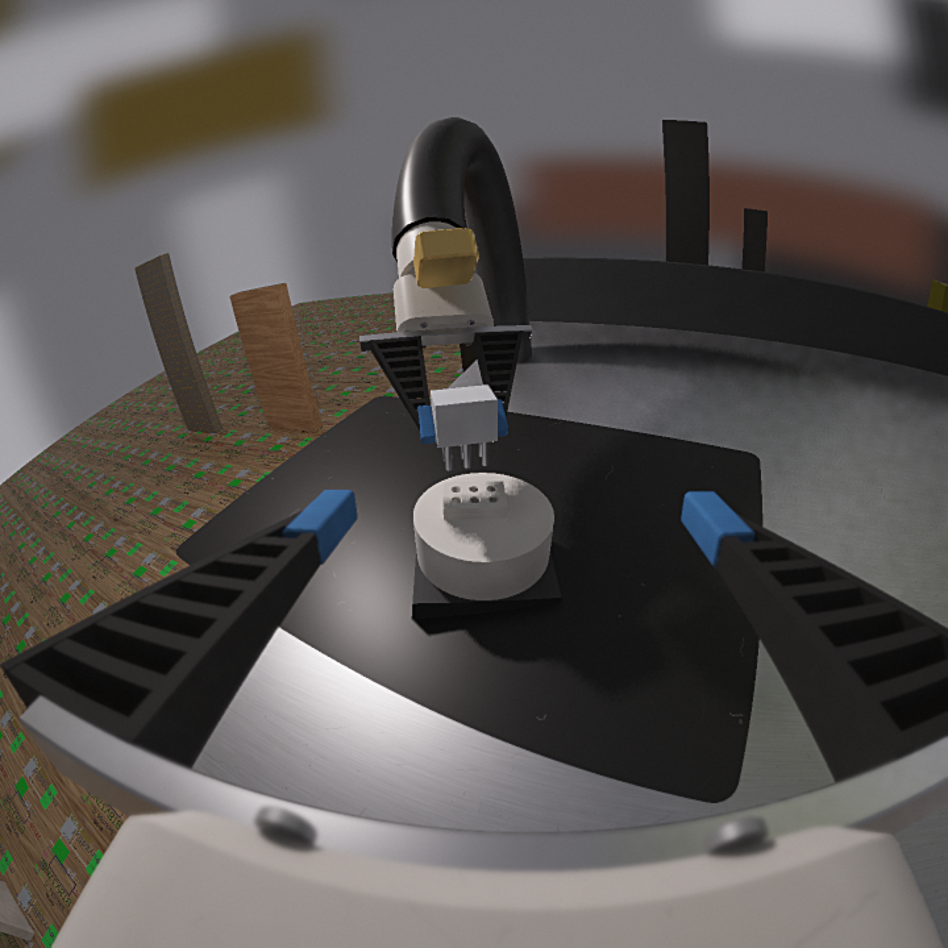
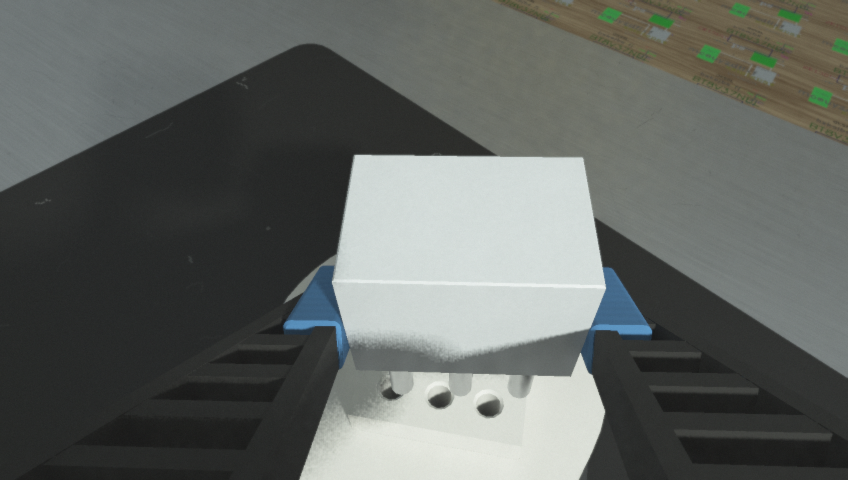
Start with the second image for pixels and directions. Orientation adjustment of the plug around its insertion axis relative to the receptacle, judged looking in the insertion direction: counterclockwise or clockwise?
clockwise

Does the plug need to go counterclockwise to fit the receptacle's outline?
No

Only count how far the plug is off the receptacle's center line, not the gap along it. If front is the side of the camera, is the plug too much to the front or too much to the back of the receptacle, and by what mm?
Too much to the front, 7.8 mm.

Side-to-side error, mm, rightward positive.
3.9 mm

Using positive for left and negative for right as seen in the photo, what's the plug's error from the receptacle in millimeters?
-3.9 mm

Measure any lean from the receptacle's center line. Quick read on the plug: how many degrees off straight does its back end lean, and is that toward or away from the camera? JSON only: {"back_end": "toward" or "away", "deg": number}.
{"back_end": "toward", "deg": 1.7}

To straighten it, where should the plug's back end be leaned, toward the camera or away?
It should be leaned away from the camera.
